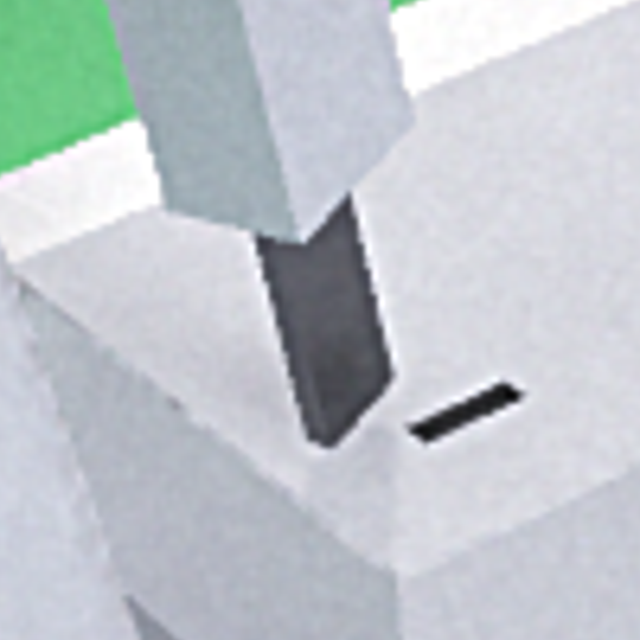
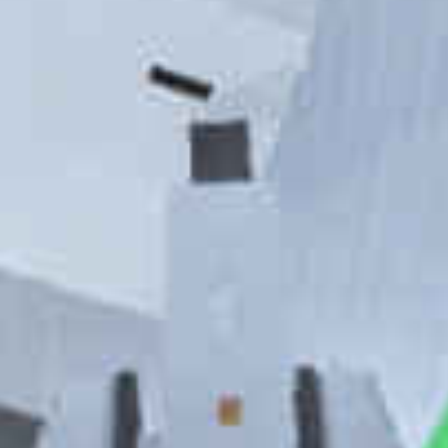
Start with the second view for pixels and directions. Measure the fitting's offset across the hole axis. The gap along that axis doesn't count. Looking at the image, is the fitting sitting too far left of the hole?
No
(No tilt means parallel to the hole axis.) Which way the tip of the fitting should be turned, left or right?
It should be turned to the right.
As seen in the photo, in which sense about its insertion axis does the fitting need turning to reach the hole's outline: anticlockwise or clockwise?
clockwise
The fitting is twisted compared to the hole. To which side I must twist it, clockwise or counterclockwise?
Clockwise
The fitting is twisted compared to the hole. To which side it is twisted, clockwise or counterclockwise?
Counterclockwise
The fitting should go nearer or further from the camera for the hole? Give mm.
Nearer, 3 mm.
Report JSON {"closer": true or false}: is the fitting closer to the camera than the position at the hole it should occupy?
{"closer": false}
